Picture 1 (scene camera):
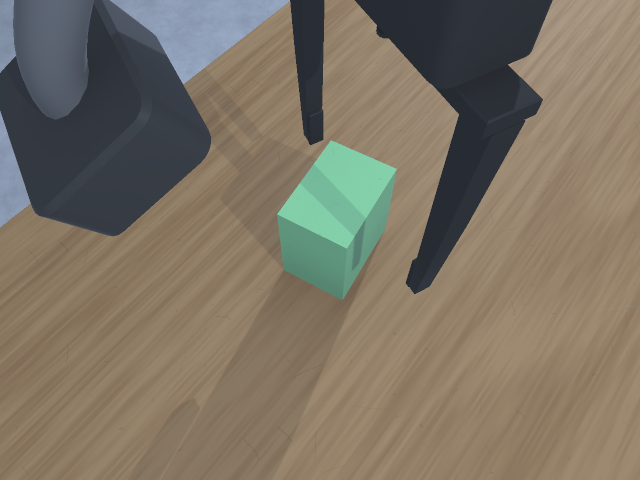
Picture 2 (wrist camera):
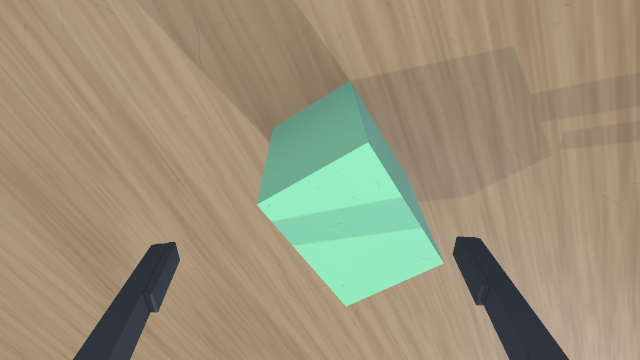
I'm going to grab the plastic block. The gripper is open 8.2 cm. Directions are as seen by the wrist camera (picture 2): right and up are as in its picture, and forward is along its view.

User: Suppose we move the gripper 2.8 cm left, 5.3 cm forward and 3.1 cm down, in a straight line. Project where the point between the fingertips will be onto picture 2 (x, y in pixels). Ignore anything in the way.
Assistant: (252, 297)

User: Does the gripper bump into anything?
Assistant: Yes

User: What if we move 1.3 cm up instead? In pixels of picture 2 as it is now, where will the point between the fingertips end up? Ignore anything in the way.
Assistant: (316, 205)

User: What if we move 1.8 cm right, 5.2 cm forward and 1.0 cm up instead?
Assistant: (359, 203)
